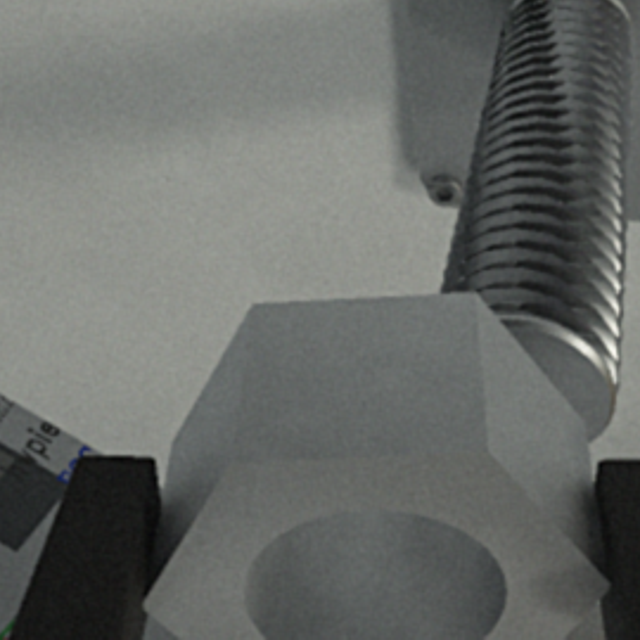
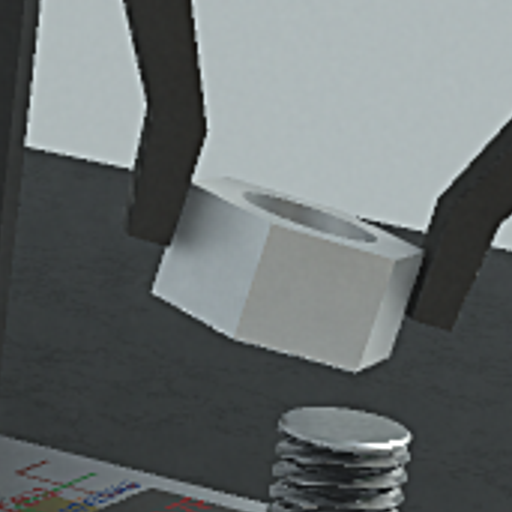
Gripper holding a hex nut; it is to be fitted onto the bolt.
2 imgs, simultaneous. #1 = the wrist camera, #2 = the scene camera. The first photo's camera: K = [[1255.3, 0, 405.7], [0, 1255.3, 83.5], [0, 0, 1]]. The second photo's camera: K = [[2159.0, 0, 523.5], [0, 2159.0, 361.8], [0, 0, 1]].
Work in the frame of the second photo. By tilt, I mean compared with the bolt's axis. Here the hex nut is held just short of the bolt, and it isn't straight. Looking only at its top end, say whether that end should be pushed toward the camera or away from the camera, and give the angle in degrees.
Toward the camera, 2°

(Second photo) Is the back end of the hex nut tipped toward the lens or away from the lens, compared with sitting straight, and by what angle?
Away from the lens, 2°

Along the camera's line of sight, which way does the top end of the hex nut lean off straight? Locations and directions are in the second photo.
Away from the camera

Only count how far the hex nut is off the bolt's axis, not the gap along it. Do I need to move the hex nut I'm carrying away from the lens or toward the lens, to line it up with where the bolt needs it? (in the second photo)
I need to move it toward the lens.

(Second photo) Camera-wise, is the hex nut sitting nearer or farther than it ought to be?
farther

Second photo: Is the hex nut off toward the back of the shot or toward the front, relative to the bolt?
Toward the back

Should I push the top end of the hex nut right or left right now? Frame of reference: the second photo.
Left

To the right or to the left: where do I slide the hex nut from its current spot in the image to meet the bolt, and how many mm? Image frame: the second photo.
To the right, 15 mm
